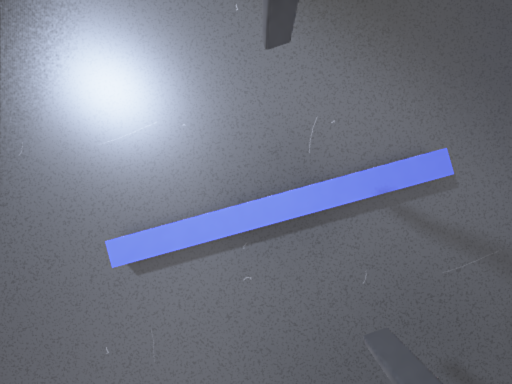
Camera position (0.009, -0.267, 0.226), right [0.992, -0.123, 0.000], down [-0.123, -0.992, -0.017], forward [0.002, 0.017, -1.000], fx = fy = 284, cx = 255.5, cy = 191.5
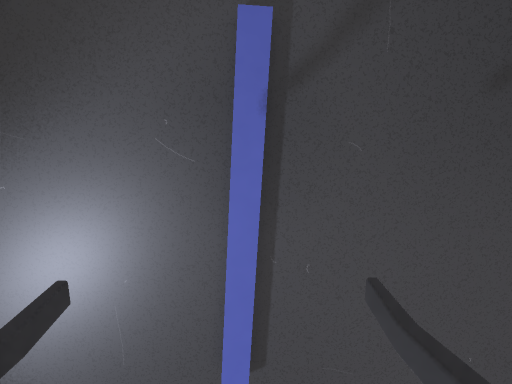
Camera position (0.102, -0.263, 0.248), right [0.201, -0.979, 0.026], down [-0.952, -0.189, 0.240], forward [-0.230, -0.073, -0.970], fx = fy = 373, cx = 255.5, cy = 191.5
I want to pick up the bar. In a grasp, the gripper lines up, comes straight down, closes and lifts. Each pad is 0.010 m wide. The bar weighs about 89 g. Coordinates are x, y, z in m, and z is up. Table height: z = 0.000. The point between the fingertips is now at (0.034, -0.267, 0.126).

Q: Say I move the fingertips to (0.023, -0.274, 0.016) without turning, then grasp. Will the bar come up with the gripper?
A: Yes.
